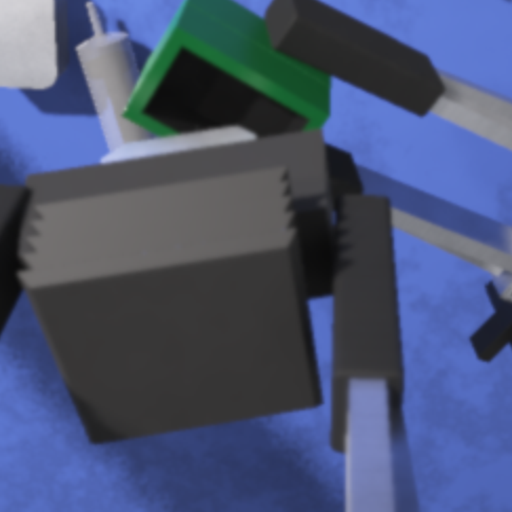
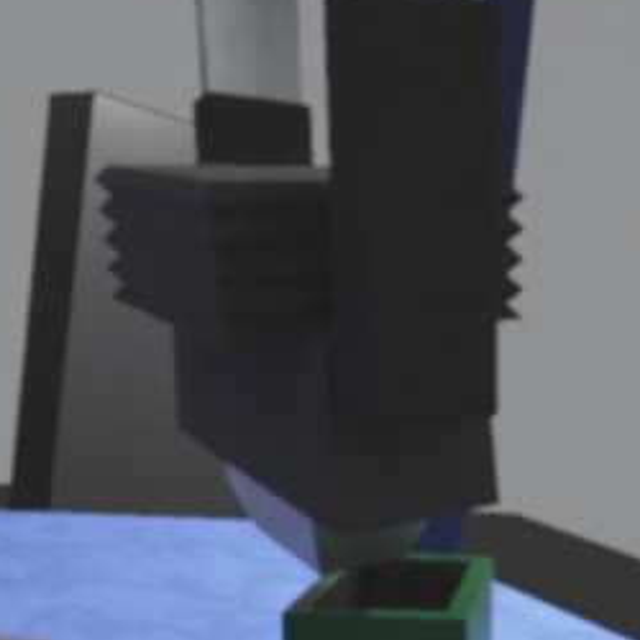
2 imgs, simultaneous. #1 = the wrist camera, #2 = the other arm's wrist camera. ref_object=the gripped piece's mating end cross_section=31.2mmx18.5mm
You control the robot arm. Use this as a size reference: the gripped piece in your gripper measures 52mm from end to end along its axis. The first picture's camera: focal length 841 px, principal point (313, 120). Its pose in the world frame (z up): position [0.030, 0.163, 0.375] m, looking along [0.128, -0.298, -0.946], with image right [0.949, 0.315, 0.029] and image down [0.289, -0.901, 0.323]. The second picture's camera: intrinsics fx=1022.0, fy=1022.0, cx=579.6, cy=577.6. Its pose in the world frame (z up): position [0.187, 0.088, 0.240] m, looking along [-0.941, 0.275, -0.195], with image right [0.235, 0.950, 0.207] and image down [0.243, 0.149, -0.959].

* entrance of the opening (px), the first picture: (225, 116)
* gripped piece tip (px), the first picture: (187, 161)
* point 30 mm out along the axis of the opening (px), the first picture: (206, 194)
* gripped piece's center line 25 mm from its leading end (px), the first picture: (186, 239)
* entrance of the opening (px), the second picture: (399, 581)
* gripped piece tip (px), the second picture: (329, 541)
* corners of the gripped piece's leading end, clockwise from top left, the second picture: (255, 527), (337, 510), (407, 556), (320, 576)
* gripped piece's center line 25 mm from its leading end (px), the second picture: (317, 378)
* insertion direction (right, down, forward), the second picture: [-0.03, 0.97, 0.24]
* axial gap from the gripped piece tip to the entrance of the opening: 5.4 mm
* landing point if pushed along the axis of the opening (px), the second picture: (330, 575)
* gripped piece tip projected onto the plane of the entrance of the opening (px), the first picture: (191, 148)
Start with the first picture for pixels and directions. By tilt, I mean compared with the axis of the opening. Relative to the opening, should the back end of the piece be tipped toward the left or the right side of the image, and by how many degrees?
Toward the left side, 9 degrees
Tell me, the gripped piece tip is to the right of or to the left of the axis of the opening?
left
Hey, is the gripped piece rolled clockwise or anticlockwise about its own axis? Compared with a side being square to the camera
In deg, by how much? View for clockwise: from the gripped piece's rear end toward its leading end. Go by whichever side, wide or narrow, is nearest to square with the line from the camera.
12 deg anticlockwise
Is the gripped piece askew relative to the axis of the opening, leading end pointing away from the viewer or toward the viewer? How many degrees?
3 deg toward
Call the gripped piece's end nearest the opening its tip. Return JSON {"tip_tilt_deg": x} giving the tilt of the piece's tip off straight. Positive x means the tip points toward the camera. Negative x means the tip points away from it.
{"tip_tilt_deg": 3}
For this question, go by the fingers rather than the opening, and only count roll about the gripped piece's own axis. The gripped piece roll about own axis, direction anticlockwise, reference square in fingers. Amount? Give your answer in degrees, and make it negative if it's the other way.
+7
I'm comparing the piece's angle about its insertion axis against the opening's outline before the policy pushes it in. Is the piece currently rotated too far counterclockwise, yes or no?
Yes.
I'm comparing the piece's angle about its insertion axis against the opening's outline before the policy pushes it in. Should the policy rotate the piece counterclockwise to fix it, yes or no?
No.
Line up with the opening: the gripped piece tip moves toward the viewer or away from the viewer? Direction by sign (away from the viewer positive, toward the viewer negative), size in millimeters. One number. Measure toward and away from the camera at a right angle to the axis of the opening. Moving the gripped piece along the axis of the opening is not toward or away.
-10.1
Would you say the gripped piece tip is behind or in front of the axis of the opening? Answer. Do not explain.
behind
